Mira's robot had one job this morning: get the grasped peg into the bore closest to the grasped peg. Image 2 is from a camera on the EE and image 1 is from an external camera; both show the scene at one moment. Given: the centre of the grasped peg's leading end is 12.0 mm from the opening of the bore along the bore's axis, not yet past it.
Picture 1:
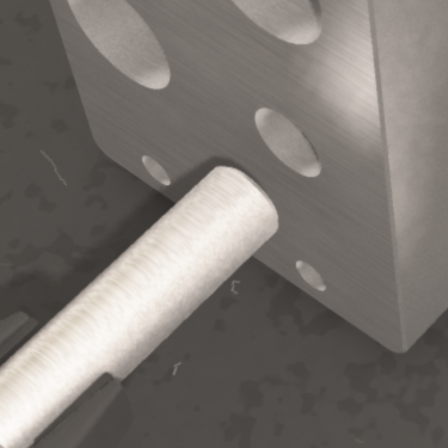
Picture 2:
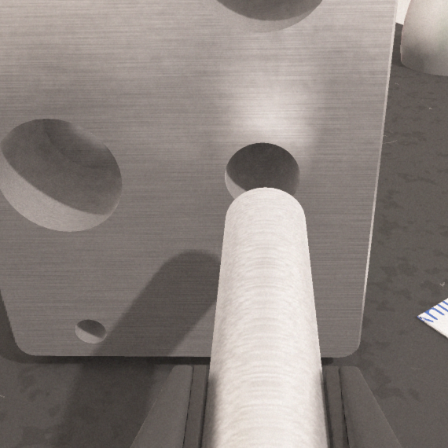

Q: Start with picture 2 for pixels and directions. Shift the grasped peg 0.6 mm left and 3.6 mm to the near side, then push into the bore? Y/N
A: Yes. It's already straight, so go ahead.
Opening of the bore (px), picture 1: (287, 142)
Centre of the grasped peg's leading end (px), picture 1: (249, 196)
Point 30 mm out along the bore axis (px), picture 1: (176, 246)
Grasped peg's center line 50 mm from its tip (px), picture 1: (55, 380)
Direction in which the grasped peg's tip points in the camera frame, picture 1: [0.61, -0.65, 0.44]
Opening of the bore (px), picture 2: (262, 177)
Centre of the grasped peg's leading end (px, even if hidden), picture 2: (265, 219)
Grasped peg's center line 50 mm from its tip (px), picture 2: (265, 417)
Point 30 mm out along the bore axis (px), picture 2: (261, 255)
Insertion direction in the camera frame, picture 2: [0.03, -0.52, 0.85]
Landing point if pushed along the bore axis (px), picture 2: (265, 191)
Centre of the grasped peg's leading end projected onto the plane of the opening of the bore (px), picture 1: (292, 156)

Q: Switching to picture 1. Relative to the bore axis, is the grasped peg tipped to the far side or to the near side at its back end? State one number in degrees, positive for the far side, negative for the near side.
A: 1

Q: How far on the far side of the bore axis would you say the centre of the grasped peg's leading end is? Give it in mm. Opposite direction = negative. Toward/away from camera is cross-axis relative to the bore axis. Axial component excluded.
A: 2.7
